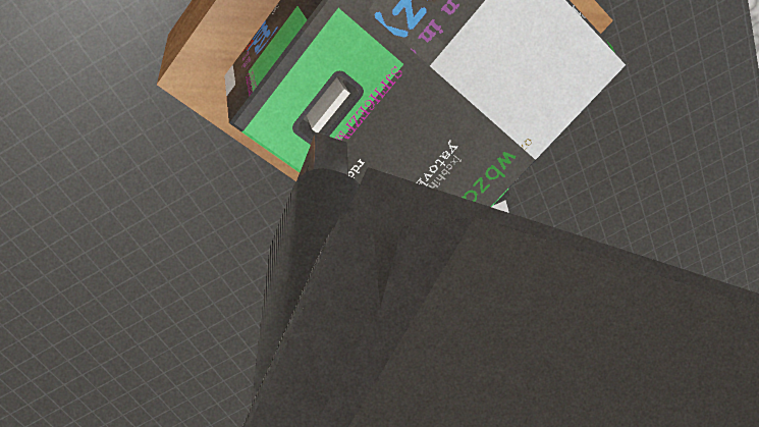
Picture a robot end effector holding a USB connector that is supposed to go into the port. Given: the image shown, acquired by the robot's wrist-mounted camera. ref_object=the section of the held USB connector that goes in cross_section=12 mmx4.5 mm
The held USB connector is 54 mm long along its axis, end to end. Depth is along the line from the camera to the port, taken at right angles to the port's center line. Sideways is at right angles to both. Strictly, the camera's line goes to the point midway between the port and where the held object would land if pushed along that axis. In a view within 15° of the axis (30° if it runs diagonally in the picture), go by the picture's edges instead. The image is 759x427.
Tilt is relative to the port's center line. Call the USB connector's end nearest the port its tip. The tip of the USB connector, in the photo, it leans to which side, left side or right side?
right

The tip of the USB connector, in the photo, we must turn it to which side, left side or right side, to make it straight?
left

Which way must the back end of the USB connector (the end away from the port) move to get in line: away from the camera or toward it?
Toward it

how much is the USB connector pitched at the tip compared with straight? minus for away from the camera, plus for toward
+4°

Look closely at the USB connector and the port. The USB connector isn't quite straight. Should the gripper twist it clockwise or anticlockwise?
clockwise

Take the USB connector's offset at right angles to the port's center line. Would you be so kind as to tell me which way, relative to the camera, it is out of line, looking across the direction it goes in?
Toward the camera

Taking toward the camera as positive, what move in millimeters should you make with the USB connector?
-5.3 mm

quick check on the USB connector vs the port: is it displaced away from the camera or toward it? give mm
toward the camera, 5.3 mm

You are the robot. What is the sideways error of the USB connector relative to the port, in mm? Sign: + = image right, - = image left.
-5.6 mm

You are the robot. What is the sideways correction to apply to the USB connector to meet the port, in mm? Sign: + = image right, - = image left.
+5.6 mm
